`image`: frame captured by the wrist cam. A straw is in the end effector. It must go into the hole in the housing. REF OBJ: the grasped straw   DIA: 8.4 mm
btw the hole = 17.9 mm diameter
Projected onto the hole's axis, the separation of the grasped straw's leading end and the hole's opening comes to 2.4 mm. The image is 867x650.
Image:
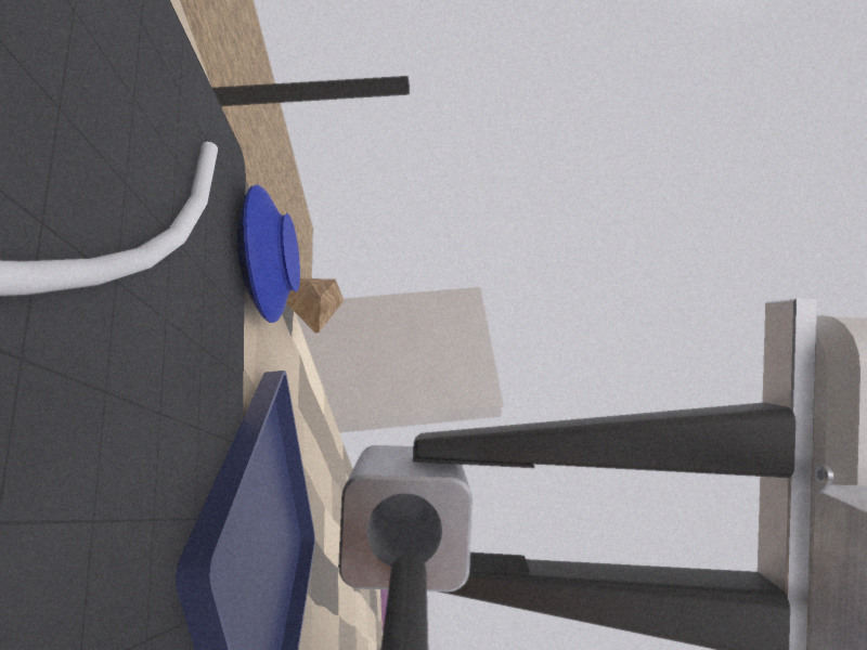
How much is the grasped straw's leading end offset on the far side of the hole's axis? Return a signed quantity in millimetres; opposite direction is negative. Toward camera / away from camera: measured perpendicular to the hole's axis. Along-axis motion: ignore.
8.7

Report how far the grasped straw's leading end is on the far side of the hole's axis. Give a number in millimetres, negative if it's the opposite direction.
8.7

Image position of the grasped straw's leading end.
(408, 572)

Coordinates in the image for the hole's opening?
(404, 531)

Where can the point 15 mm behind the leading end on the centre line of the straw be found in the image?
(406, 604)

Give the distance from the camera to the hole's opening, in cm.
13.8 cm

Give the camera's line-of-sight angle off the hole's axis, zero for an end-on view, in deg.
20

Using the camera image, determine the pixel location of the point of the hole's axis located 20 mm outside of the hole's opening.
(401, 566)

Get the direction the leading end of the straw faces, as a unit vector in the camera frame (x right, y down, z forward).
[-0.02, 0.02, 1.00]

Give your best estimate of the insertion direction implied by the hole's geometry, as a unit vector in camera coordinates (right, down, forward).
[-0.02, 0.02, 1.00]

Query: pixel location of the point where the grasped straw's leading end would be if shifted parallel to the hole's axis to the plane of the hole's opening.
(408, 568)

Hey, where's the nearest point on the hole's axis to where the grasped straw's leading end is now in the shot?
(404, 534)
